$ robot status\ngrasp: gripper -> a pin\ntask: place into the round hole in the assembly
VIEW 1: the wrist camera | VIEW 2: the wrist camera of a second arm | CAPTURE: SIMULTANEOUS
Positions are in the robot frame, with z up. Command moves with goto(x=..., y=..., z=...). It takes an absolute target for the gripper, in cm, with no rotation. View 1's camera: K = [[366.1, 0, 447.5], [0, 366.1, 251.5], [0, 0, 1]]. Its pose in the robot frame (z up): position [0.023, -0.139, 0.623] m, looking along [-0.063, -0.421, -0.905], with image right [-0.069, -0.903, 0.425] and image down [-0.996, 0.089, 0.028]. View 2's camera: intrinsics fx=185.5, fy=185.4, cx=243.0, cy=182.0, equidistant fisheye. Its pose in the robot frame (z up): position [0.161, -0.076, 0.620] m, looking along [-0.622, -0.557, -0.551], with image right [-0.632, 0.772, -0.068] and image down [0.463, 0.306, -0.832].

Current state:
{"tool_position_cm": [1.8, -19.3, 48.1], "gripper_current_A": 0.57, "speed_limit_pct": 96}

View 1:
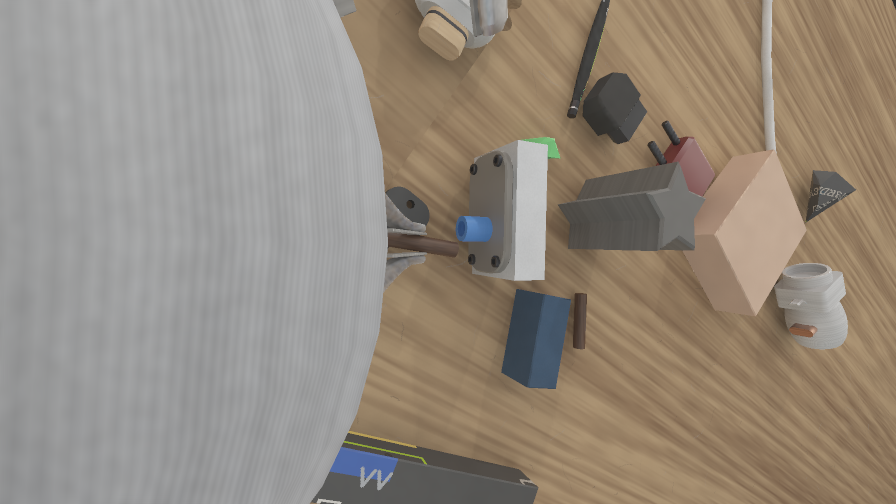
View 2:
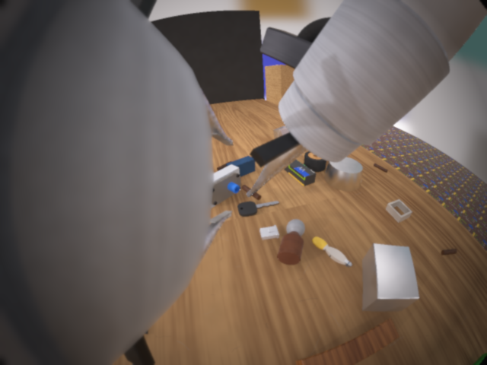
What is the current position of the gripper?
[1.8, -19.3, 48.1]

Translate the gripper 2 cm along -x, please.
goto(x=-0.2, y=-19.3, z=48.1)

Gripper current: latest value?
0.57 A
